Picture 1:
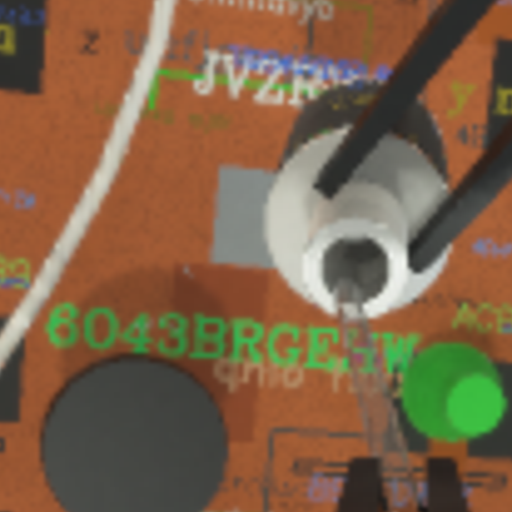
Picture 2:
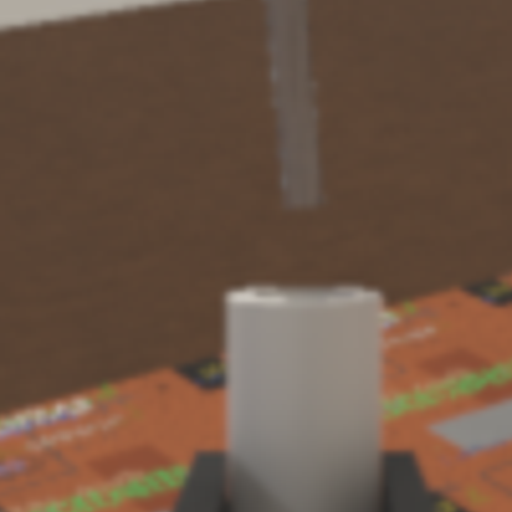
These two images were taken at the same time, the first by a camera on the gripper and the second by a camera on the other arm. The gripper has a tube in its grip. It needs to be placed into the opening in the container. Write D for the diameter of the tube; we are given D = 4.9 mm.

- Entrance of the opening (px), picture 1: (355, 270)
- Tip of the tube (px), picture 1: (345, 294)
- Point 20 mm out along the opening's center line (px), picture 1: (352, 300)
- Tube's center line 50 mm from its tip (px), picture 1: (372, 393)
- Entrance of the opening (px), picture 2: (304, 294)
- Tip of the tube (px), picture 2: (304, 206)
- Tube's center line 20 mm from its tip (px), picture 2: (289, 37)
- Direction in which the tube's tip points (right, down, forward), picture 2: [0.09, 0.97, 0.24]
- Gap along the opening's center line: 10.6 mm
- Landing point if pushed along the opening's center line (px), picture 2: (304, 292)
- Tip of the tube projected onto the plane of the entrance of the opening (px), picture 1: (347, 278)
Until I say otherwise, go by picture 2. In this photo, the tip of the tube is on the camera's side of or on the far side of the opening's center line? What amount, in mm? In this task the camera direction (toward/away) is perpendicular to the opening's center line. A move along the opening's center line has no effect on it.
Far side, 2.2 mm
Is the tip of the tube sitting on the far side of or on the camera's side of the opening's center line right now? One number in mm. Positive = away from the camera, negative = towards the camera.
2.2
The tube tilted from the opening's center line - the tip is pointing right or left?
Right
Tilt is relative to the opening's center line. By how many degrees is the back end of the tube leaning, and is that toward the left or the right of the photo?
5.3°, toward the left.
